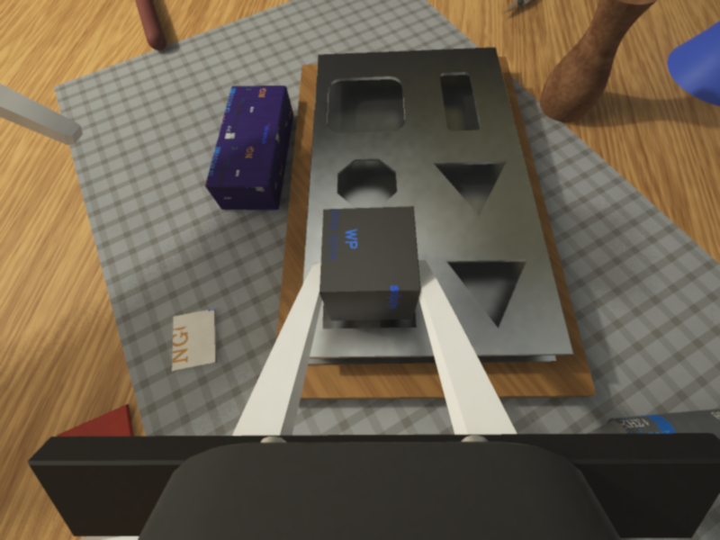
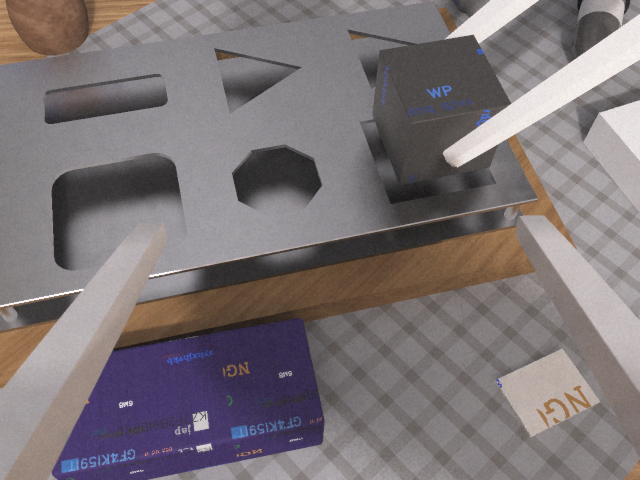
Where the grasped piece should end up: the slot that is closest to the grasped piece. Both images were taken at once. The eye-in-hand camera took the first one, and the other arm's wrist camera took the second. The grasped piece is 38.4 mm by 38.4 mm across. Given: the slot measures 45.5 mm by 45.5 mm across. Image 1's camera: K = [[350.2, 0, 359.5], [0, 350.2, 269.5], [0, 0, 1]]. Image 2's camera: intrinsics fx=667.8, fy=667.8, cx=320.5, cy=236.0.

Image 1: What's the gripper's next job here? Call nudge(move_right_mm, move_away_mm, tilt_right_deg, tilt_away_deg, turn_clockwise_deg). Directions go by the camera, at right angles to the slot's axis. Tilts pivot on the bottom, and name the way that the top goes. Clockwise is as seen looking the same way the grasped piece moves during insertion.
nudge(-1.2, 1.2, 1, -1, 0)
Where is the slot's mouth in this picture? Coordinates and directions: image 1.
[368, 284]
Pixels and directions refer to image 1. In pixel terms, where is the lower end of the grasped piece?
[371, 282]
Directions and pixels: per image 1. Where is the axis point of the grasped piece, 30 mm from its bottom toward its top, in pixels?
[369, 254]
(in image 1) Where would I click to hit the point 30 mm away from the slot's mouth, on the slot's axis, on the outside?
[367, 258]
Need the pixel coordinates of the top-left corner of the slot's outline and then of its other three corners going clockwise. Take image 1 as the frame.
[325, 245], [410, 243], [416, 327], [322, 328]
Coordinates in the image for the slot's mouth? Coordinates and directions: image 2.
[425, 151]
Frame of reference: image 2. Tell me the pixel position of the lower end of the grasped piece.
[429, 141]
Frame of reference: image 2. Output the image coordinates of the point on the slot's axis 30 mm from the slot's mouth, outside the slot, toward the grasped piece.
[437, 100]
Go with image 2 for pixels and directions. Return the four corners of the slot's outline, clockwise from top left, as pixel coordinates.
[359, 121], [457, 104], [496, 183], [390, 204]
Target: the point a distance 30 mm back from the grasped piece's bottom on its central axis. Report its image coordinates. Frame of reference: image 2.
[441, 89]
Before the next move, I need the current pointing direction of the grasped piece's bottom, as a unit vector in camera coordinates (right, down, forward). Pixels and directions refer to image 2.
[-0.01, 0.54, 0.84]
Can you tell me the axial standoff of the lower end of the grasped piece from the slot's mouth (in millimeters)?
5.0 mm
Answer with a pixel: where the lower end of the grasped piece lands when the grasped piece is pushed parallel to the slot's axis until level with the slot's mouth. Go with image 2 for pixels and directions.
[427, 149]
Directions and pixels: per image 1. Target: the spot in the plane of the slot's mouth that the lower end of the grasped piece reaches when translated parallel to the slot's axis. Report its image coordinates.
[371, 286]
